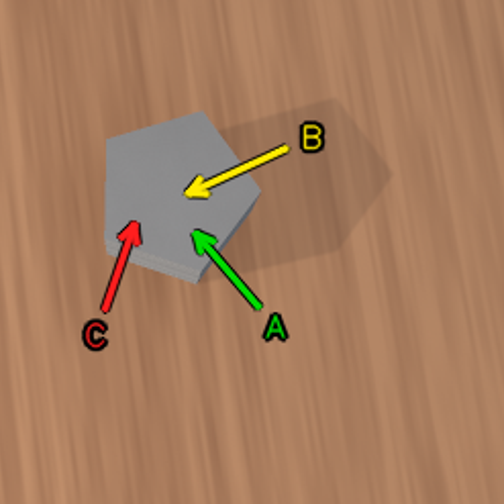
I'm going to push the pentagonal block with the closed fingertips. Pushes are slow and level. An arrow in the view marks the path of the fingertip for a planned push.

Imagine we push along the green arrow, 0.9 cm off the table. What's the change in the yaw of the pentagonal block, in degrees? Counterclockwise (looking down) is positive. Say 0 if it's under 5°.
0
